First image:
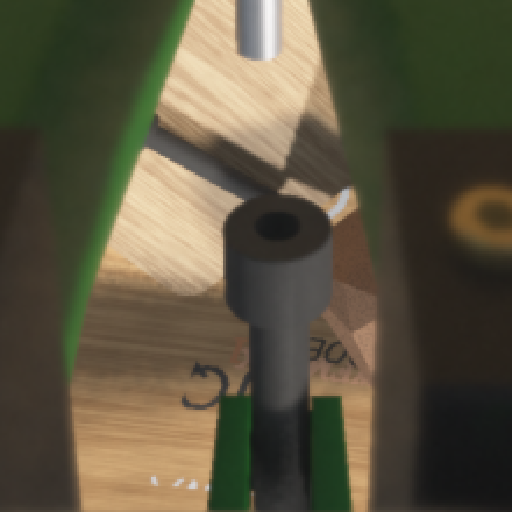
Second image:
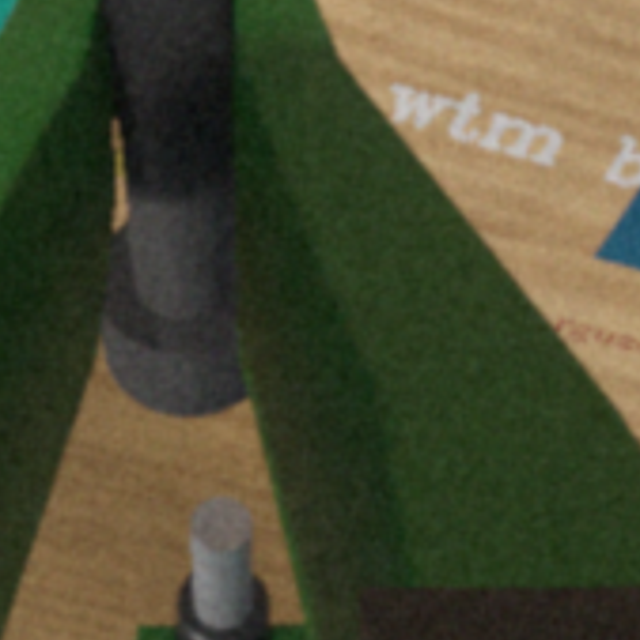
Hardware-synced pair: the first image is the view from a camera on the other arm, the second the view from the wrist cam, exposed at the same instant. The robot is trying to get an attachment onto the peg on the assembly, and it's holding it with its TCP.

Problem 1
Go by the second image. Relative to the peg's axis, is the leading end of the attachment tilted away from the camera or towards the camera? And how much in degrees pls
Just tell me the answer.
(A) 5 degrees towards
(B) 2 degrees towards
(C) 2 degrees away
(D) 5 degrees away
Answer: D

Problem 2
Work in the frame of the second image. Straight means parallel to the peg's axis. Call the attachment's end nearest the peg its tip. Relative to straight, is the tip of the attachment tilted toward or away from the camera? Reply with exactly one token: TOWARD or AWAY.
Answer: AWAY

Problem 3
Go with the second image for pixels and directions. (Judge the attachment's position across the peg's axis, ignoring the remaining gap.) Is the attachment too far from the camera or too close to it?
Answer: Too far from the camera, by 1.3 mm.

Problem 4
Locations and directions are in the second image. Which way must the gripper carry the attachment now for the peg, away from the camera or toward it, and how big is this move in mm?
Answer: Toward the camera, 1.3 mm.

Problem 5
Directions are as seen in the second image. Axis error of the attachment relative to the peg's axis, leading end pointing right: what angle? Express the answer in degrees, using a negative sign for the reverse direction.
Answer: 1

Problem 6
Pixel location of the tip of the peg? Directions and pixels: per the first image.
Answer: (259, 47)

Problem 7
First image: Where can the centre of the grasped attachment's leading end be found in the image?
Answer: (277, 225)

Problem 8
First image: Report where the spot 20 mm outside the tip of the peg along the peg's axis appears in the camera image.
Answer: (260, 160)

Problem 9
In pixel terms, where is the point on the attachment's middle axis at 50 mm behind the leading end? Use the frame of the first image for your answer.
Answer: (280, 476)

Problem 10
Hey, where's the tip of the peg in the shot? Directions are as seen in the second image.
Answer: (221, 523)

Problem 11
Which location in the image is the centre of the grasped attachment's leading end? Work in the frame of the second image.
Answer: (190, 341)

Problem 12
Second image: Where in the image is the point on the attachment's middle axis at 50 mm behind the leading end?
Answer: (168, 9)

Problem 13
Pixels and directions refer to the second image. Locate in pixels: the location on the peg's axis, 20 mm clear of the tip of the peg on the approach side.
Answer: (219, 426)

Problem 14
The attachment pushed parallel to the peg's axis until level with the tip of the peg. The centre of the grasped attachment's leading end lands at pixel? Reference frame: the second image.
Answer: (198, 514)

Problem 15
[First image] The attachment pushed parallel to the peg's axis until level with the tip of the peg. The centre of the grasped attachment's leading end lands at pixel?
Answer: (277, 43)
